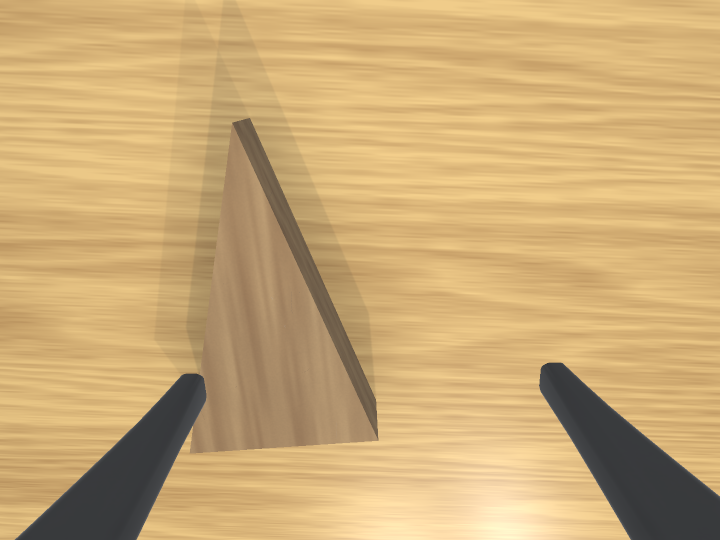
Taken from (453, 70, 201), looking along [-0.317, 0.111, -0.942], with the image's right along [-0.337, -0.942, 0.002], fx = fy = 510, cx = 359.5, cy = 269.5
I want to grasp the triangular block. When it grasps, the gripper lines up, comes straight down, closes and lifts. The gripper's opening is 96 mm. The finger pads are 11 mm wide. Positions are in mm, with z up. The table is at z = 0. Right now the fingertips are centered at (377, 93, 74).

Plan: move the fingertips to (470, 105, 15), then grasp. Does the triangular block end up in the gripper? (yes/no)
no

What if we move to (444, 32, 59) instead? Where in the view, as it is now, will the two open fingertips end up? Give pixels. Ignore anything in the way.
(322, 77) and (694, 63)

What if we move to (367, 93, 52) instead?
(237, 376) and (525, 368)

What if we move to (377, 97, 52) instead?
(213, 354) and (506, 345)

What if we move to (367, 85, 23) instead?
(274, 330) and (523, 322)

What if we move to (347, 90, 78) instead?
(254, 474) and (578, 464)

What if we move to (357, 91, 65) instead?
(248, 421) and (554, 412)

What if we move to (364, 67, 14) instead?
(322, 312) and (562, 305)

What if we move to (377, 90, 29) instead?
(249, 319) and (509, 310)
